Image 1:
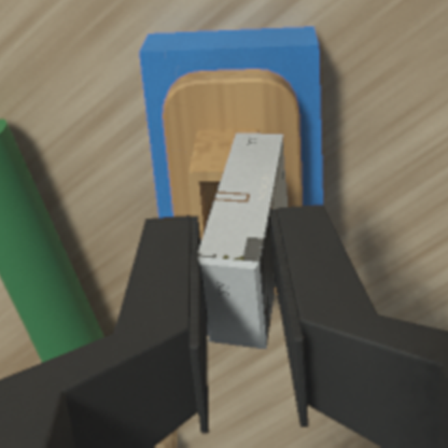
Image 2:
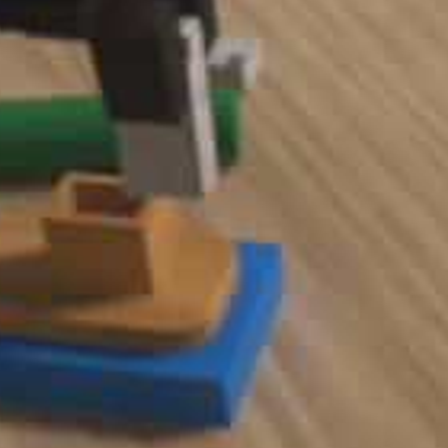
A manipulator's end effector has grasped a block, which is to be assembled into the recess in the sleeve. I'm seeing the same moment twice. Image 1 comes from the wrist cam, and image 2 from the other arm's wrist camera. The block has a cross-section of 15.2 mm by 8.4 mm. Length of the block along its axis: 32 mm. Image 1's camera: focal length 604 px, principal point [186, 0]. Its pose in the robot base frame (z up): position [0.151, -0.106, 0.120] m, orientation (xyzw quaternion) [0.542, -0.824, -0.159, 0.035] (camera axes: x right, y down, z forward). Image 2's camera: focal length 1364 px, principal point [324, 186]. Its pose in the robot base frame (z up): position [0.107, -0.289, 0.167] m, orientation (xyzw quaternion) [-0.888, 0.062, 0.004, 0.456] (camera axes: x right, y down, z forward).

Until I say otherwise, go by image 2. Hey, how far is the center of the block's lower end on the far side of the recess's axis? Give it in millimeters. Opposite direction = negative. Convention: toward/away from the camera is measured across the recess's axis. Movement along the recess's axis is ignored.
-15.6

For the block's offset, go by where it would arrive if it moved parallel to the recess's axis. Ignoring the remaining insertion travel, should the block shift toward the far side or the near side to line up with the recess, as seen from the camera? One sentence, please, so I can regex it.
It should shift toward the far side.

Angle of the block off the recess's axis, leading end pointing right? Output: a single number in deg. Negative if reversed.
-1

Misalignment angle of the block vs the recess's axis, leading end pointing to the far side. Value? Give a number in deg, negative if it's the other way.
-8

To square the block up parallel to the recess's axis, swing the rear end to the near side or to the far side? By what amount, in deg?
8 degrees to the near side
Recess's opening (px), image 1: [226, 216]
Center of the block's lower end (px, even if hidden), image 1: [262, 167]
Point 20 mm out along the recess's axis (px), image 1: [221, 286]
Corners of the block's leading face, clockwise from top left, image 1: [240, 134], [279, 135], [284, 200], [246, 197]
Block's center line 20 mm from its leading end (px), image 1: [245, 243]
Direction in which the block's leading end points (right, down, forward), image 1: [0.25, -0.34, 0.91]
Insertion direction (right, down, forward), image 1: [0.12, -0.30, 0.95]
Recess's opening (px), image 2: [103, 199]
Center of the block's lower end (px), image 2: [172, 188]
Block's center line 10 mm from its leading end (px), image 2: [165, 140]
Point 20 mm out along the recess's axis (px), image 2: [86, 113]
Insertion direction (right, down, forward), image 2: [0.06, 0.81, 0.58]
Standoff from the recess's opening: 10.6 mm
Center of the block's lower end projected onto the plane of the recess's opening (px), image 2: [179, 233]
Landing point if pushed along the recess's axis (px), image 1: [262, 138]

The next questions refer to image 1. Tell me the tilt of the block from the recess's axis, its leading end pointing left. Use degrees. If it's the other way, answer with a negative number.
-8

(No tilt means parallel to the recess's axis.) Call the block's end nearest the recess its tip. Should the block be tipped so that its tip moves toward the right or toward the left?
Its tip should move toward the left.

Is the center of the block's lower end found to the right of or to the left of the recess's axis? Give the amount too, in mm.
6.7 mm right

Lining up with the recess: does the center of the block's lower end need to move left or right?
Left
